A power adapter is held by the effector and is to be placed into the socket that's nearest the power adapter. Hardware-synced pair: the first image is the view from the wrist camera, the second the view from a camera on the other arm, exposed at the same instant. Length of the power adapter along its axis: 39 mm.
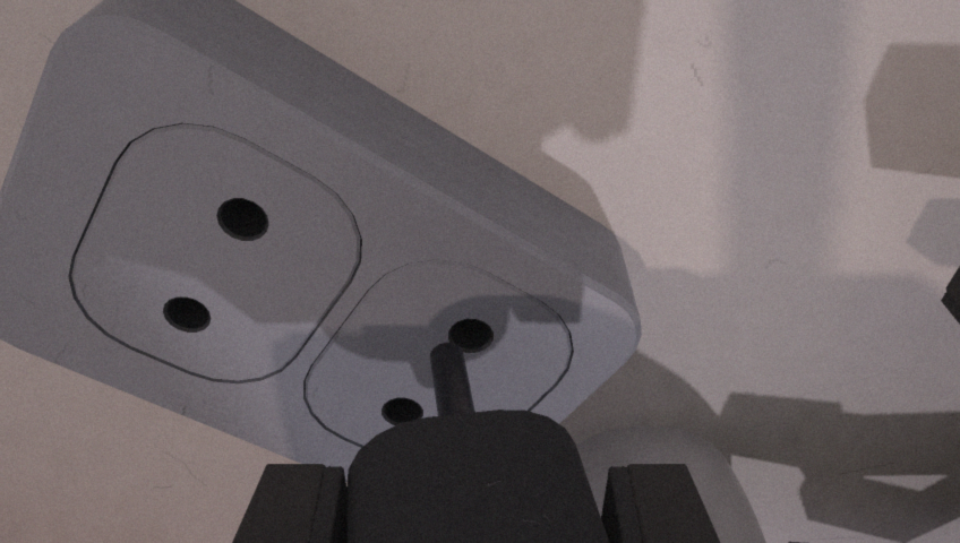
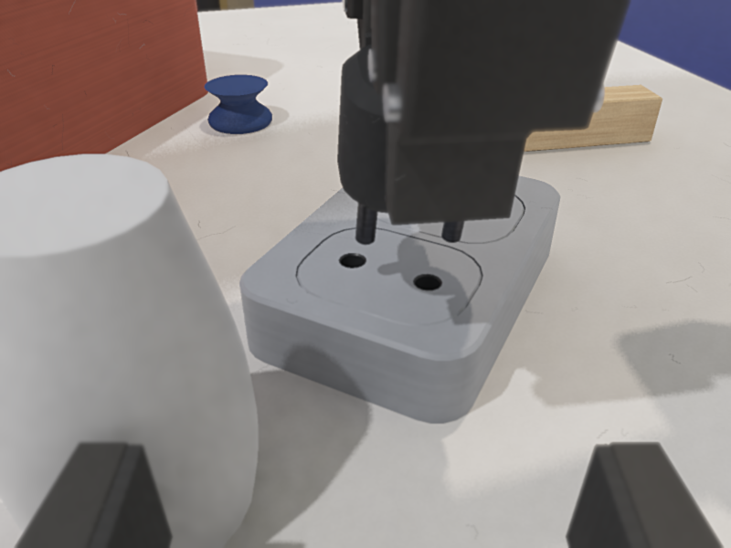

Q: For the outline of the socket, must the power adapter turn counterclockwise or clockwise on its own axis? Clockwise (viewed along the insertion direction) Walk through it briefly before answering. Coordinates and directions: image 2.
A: Across its tip, its midline runs from (355, 240) to (459, 238)
Matched to the socket, that would run from (361, 221) to (457, 257)
So it's rolled about 34° counterclockwise
Answer: Clockwise

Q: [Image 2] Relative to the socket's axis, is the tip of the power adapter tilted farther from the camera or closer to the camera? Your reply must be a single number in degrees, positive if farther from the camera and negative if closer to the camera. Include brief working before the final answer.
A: If it were straight, the power adapter would be seen about 58° from end-on
It's seen about 51° from end-on
Its tail end leans 58 - 51 = 7° closer to the camera, so its tip points farther from the camera
Answer: 7

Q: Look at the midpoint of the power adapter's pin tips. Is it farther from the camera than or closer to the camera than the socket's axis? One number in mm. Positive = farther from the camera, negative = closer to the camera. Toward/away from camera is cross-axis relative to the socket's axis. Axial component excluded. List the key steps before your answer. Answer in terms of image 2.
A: Image 2: tip at (408, 239), socket at (389, 271)
Image 1: tip at (448, 407), socket at (435, 375)
Let g be the gap along the axis, d the offset away from image 2's camera, and s the offset to the right in image 2
s ≈ 4.0 mm
In image 2 it looks 7.1 mm out along the axis: 0.82 g + 0.57 d - 0.01 s = 7.1
In image 1 it looks 2.0 mm across the axis (right is positive): -0.99 d + 0.11 s = 2.0
Solving: g = 9.8 mm, d = -1.6 mm
Answer: -1.6
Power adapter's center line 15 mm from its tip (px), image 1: (462, 494)
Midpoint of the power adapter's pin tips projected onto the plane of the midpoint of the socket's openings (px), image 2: (406, 275)
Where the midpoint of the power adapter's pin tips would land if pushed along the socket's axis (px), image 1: (450, 357)

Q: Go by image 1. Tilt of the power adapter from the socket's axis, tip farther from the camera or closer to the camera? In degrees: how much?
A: 4° farther
